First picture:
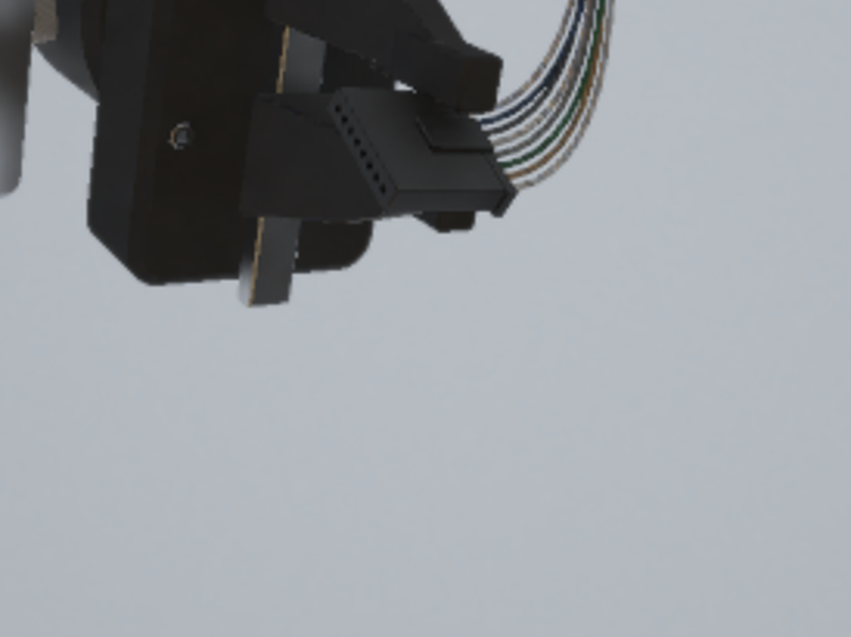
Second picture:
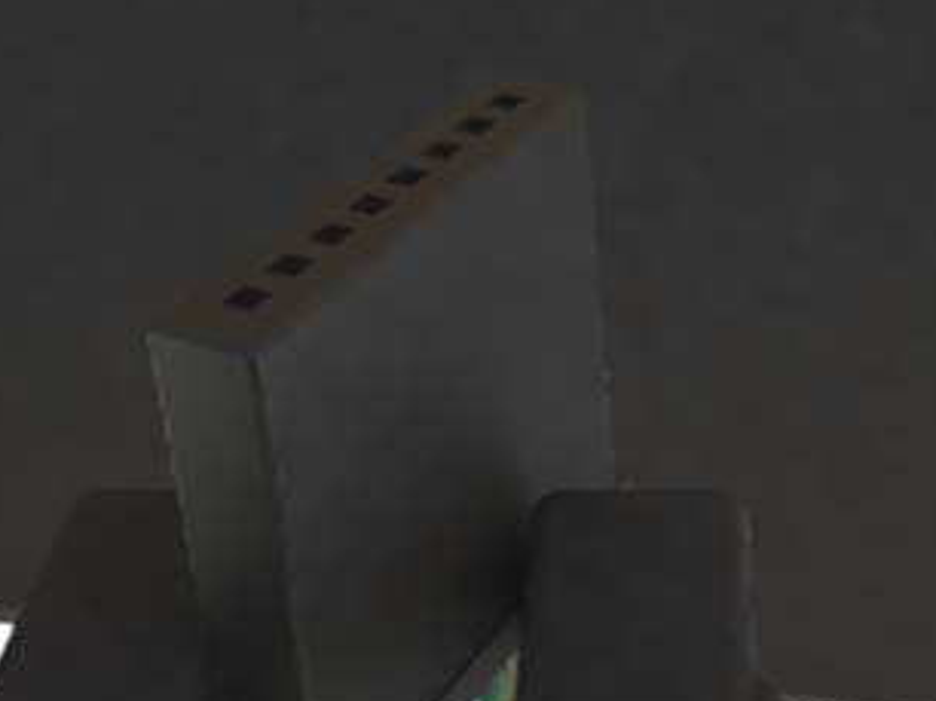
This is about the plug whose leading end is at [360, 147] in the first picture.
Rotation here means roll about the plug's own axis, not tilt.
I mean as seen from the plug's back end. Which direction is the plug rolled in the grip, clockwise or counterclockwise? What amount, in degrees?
counterclockwise, 27 degrees
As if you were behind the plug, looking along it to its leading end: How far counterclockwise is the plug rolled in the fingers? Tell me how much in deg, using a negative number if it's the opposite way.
+27
